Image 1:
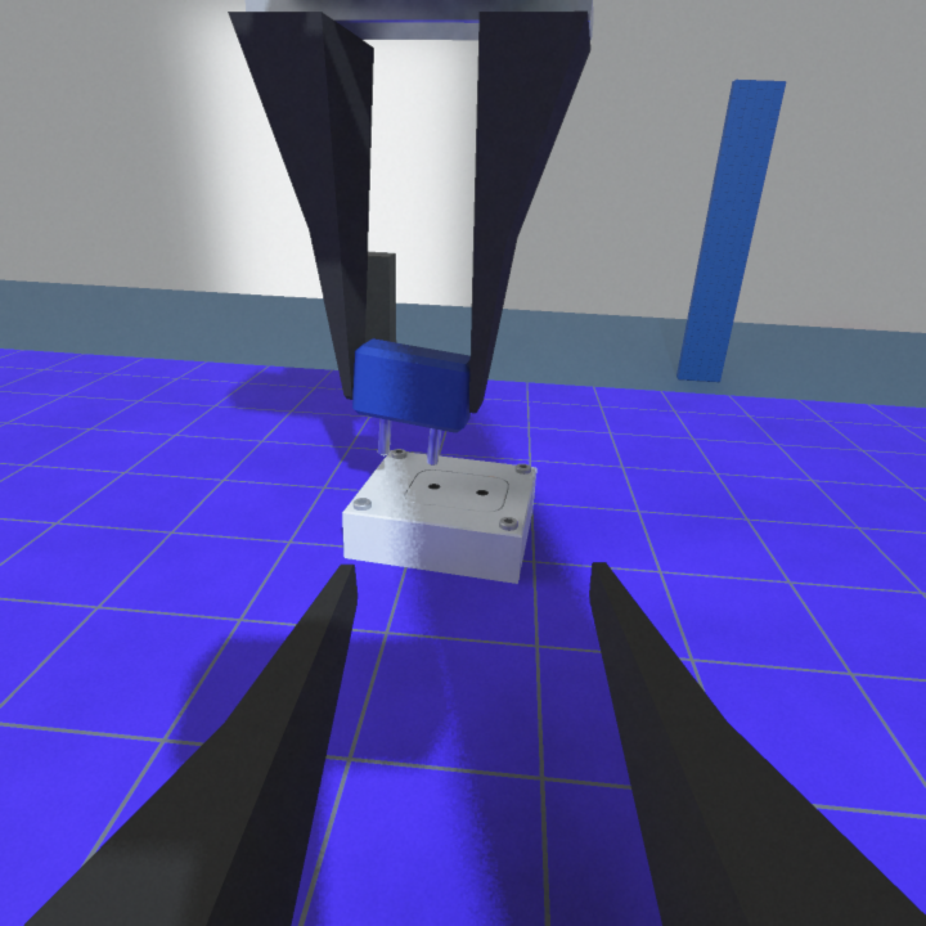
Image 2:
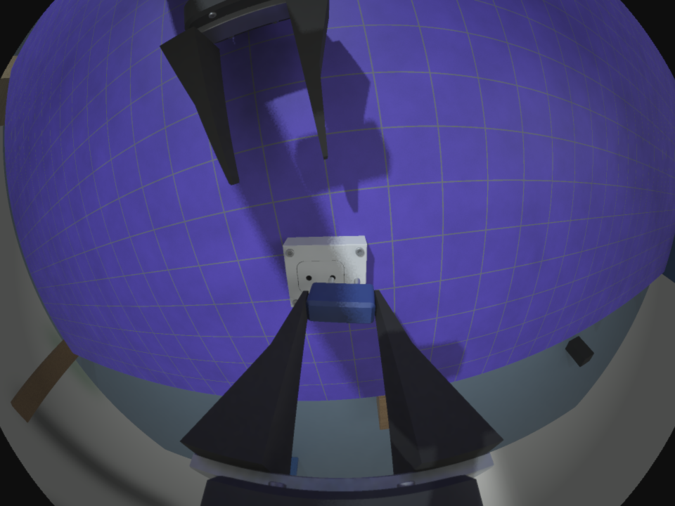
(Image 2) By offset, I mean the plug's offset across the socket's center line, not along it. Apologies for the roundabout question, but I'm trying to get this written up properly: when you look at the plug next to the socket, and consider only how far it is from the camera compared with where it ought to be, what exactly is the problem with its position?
It's too close to the camera
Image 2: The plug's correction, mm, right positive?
-18.1 mm
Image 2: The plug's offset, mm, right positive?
18.1 mm
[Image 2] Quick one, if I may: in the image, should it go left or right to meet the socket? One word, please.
left
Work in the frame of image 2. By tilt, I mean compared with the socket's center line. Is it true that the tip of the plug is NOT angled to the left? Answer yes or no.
yes
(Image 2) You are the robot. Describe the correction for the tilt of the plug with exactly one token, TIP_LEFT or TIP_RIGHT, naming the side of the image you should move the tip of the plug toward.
TIP_LEFT
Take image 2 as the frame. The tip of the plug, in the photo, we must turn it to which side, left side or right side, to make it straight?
left
